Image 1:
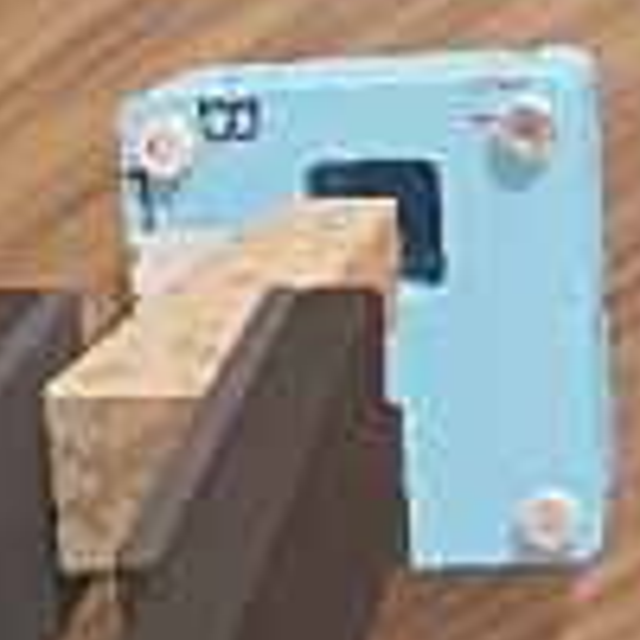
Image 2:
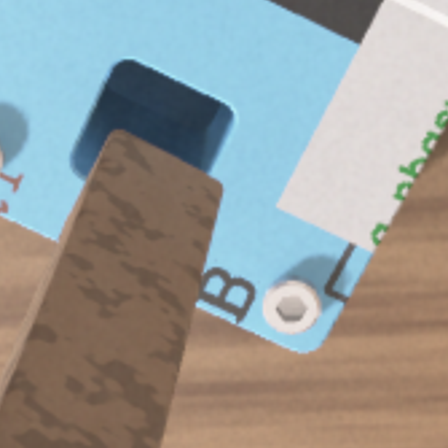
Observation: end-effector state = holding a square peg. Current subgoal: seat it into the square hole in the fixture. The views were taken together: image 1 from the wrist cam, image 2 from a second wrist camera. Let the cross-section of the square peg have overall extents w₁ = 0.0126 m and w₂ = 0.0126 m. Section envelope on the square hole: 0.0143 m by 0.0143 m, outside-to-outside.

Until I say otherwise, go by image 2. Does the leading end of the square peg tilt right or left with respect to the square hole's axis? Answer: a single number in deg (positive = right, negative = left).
1

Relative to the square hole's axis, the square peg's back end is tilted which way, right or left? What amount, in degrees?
Left, 1°
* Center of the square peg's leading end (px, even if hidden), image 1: (336, 261)
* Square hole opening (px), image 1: (374, 228)
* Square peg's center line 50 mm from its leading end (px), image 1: (232, 377)
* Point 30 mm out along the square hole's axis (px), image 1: (323, 284)
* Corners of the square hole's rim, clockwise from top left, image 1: (302, 165), (436, 158), (445, 292), (312, 297)
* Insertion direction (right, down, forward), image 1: [0.01, -0.27, 0.96]
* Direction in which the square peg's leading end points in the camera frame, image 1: [-0.01, -0.26, 0.97]
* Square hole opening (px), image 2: (152, 141)
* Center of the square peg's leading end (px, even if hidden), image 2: (144, 205)
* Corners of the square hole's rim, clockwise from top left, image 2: (119, 53), (241, 112), (185, 224), (66, 169)
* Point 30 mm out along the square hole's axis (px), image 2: (120, 252)
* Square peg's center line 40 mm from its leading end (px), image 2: (82, 390)
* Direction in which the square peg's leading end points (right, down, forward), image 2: [0.12, -0.51, 0.85]
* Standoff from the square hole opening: 17.5 mm
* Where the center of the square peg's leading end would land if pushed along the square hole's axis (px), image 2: (161, 143)
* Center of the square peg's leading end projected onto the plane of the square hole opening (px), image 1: (365, 230)
